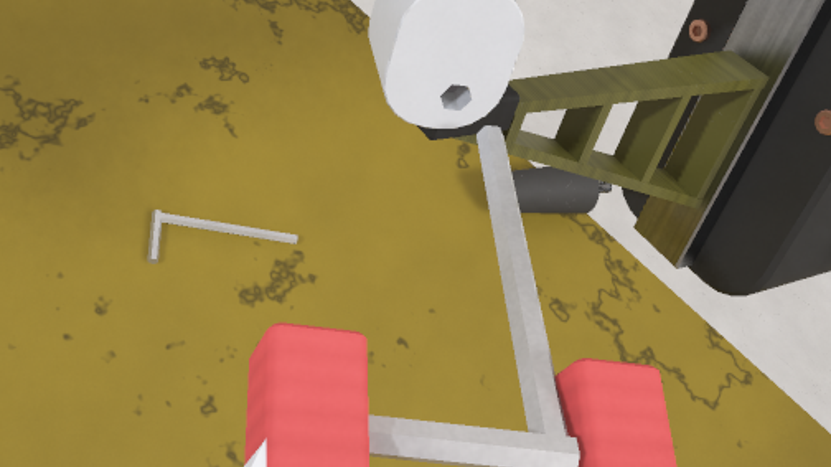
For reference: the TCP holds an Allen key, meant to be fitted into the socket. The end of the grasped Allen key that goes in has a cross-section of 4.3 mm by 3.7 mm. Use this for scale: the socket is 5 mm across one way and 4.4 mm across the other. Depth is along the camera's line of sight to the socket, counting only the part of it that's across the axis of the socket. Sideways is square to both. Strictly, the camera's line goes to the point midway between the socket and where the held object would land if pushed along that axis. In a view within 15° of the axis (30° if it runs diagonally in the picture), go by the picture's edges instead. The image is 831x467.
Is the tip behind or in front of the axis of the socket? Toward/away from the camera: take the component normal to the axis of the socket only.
Behind
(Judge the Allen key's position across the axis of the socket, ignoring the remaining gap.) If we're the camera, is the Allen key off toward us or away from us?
away from us
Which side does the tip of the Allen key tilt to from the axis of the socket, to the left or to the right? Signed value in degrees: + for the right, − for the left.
6
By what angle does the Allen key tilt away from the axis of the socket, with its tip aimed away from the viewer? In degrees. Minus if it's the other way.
4
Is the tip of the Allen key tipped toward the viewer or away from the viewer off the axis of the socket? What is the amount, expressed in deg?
4° away
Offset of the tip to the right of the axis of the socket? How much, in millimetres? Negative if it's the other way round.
2.6
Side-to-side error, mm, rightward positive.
2.6 mm
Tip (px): [489, 135]
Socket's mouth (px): [456, 97]
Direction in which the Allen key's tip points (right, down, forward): [0.02, -0.58, 0.82]
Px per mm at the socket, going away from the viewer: 5.5
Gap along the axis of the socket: 3.8 mm
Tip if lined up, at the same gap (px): [461, 112]
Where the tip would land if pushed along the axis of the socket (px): [484, 120]
